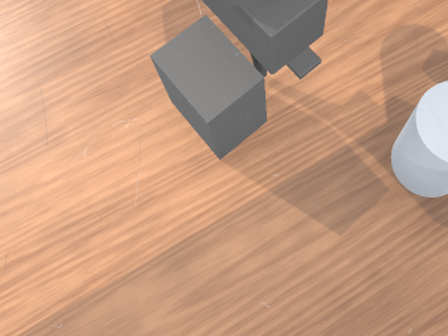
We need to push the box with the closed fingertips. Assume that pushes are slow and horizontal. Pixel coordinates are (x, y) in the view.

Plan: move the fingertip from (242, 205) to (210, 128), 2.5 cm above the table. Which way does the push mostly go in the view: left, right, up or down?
up

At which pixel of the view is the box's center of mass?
(213, 91)

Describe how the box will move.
It slides, and turns clockwise by about 10° (seen from above).
